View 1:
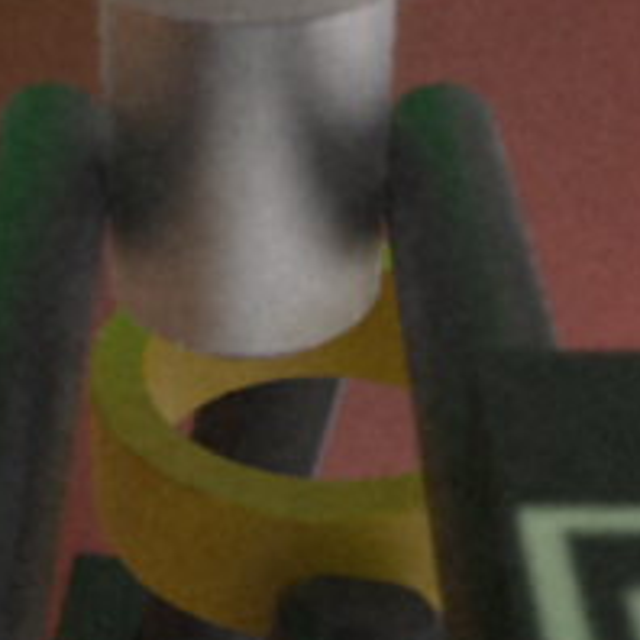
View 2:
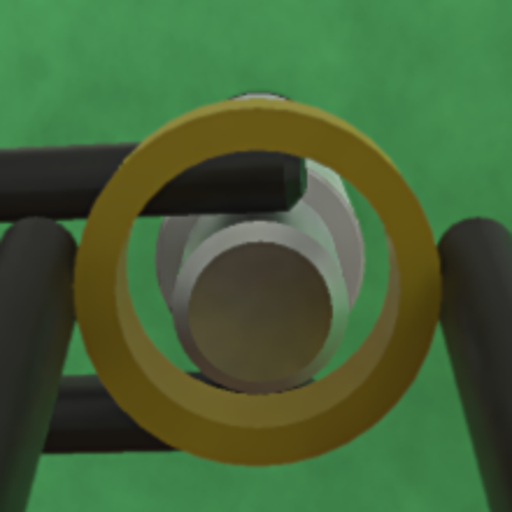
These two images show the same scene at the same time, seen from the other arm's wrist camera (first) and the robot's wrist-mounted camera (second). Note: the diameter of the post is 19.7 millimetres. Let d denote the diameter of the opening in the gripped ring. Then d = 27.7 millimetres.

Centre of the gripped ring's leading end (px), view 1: [327, 362]
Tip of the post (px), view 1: [244, 296]
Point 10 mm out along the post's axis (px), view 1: [244, 405]
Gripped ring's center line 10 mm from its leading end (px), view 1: [323, 466]
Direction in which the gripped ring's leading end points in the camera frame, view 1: [0.01, -0.86, -0.51]
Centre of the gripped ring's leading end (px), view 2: [257, 268]
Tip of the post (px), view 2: [260, 312]
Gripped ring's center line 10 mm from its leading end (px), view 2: [257, 288]
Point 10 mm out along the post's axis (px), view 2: [260, 334]
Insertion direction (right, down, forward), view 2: [-0.01, -0.19, 0.98]
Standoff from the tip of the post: 6.0 mm
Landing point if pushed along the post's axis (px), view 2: [257, 257]
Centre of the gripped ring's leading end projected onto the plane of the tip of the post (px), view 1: [329, 296]
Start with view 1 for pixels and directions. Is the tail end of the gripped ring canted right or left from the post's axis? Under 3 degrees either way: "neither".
neither
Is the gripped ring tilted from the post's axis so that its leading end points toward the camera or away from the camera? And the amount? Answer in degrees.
0 degrees
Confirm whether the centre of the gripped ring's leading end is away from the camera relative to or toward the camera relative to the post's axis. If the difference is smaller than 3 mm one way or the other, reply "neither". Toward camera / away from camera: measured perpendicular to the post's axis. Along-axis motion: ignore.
neither
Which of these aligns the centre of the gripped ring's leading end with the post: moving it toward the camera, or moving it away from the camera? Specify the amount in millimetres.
Toward, 0.3 mm
